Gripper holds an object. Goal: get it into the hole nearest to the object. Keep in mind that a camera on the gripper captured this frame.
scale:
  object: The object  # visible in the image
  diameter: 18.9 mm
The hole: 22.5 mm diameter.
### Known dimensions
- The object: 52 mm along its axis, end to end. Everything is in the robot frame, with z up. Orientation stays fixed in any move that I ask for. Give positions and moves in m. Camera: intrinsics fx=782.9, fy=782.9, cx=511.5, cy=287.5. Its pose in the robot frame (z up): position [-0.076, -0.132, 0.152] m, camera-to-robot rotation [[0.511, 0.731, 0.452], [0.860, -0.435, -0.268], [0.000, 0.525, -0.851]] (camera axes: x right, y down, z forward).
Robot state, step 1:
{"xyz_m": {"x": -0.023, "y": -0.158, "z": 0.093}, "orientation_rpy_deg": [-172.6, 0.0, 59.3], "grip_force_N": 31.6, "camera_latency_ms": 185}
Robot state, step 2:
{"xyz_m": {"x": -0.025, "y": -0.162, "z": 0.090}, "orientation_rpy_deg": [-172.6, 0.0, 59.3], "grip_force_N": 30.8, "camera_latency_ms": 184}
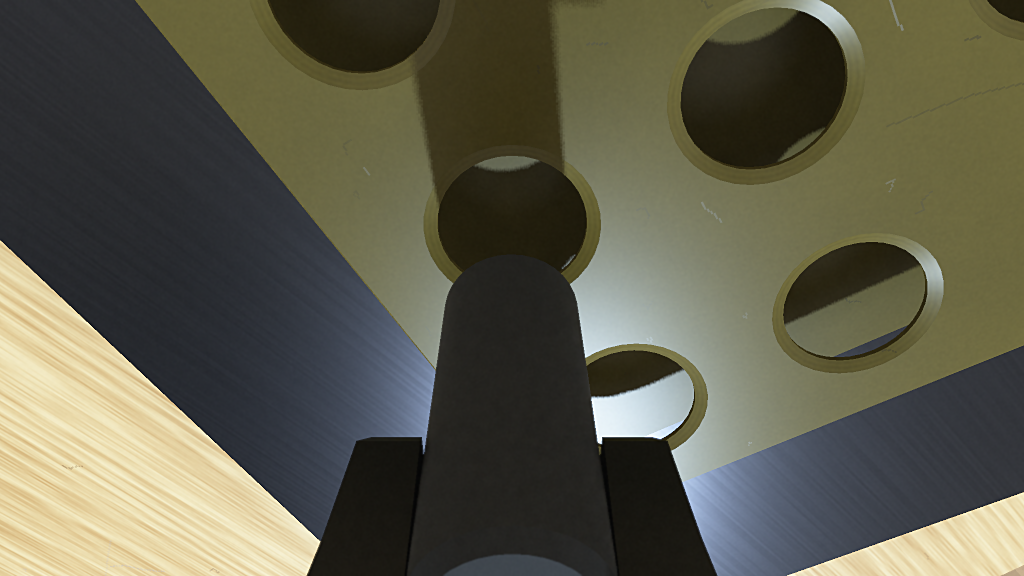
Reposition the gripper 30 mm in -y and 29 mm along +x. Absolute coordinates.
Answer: {"x": 0.004, "y": -0.192, "z": 0.090}

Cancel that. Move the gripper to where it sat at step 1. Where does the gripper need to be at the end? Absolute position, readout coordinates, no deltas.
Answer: {"x": -0.023, "y": -0.158, "z": 0.093}
